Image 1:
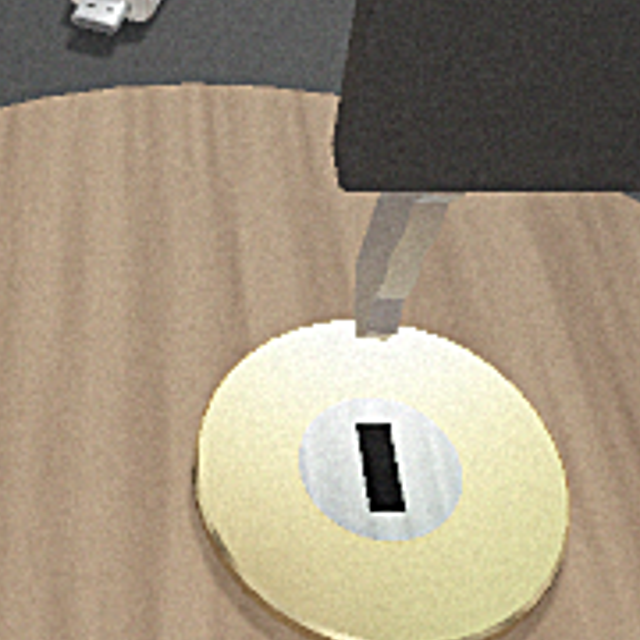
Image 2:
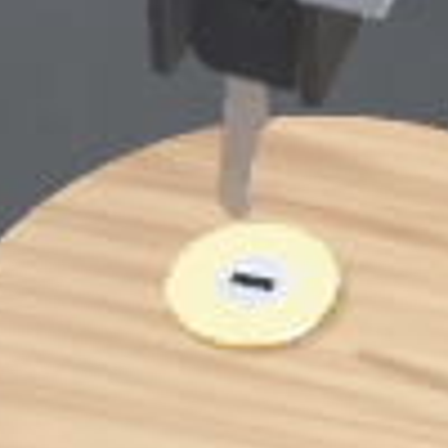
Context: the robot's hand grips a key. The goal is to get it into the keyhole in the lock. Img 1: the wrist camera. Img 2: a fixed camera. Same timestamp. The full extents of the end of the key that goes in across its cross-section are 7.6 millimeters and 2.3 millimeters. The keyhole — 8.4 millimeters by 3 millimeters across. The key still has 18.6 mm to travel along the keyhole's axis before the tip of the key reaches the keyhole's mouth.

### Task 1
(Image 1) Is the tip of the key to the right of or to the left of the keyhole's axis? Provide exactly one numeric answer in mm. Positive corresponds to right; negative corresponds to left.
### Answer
-2.9
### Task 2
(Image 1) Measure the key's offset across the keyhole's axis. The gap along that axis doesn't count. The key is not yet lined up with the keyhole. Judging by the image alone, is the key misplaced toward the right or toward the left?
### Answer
Toward the left
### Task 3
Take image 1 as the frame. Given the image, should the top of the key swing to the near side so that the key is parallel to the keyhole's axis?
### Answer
No
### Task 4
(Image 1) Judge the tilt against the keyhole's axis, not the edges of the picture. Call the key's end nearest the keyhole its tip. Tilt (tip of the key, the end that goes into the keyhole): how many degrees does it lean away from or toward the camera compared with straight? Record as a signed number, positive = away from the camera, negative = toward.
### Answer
6°
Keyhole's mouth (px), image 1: (379, 466)
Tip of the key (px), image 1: (369, 326)
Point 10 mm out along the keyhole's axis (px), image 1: (395, 395)
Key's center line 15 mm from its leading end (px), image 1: (414, 211)
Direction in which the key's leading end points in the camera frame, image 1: [-0.05, 0.66, 0.75]
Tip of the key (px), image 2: (238, 215)
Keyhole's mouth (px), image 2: (252, 281)
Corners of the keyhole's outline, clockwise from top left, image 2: (233, 271), (277, 280), (272, 291), (227, 282)
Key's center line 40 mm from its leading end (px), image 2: (256, 29)
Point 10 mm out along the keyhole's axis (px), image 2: (248, 240)
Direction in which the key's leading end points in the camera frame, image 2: [-0.10, 0.66, 0.75]
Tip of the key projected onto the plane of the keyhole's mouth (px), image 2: (246, 292)
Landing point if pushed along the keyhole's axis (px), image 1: (343, 465)
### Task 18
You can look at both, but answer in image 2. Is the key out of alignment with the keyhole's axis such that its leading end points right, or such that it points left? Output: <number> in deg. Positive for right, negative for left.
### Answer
-9
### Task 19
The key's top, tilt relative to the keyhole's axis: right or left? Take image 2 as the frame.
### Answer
Right
